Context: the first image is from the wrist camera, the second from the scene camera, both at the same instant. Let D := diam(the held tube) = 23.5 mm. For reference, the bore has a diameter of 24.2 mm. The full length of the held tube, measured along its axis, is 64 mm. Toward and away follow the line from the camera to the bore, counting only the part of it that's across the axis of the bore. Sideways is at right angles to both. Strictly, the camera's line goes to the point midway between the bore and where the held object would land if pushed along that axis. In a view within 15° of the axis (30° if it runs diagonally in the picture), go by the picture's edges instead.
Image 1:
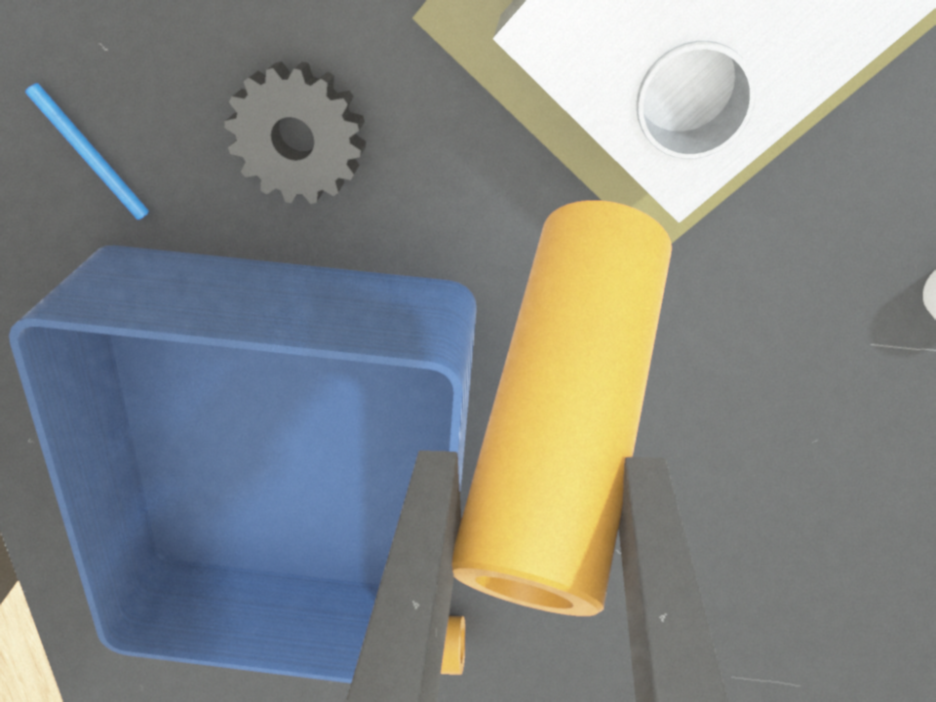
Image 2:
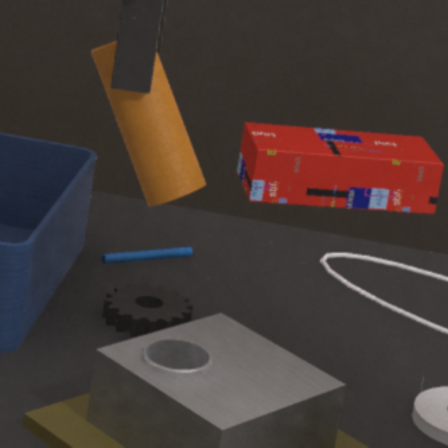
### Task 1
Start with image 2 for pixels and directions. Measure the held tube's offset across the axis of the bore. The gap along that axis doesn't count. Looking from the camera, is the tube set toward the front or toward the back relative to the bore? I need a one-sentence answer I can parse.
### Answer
It is set toward the back.
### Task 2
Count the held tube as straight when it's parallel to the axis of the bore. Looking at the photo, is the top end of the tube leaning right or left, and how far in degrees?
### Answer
Left, 29°
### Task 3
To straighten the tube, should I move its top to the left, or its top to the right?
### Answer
Top to the right
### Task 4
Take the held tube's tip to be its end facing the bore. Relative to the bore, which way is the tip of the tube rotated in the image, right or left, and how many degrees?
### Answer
Right, 29 degrees
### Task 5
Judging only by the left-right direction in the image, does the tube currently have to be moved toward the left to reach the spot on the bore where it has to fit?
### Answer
No
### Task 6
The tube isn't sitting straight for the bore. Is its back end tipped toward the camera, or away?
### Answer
Away
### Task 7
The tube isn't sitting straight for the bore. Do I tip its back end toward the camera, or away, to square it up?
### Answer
Toward
